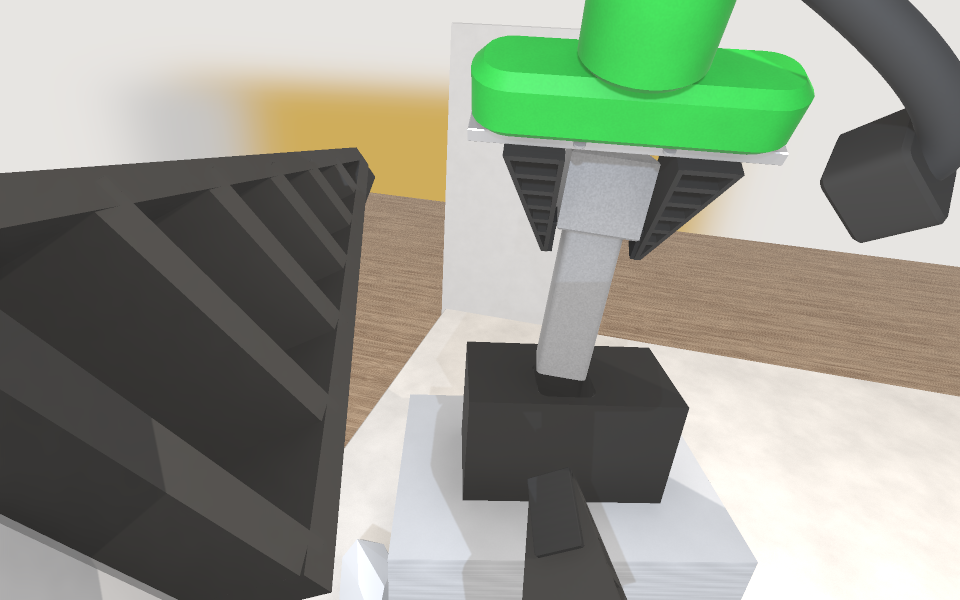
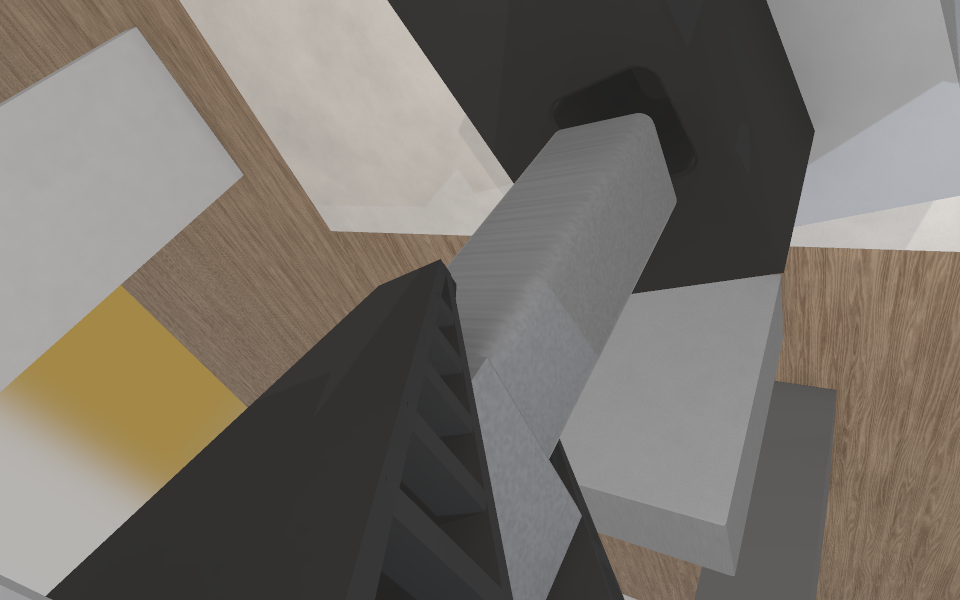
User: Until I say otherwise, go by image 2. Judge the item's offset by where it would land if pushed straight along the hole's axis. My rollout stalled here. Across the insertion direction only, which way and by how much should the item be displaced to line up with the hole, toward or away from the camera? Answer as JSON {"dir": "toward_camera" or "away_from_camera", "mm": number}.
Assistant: {"dir": "toward_camera", "mm": 1.8}

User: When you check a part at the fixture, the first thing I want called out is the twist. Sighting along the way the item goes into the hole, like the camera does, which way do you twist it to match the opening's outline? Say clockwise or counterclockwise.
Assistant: counterclockwise

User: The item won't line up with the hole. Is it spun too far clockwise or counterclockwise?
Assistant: It's spun 9° too far clockwise.

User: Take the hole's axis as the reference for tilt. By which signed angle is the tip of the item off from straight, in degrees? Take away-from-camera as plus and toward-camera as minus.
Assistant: +2°

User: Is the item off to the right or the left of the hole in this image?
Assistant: The right

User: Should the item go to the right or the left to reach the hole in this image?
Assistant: The left

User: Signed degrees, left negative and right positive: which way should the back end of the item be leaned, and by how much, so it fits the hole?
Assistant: +3°

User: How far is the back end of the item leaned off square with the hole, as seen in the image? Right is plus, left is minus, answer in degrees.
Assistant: -3°
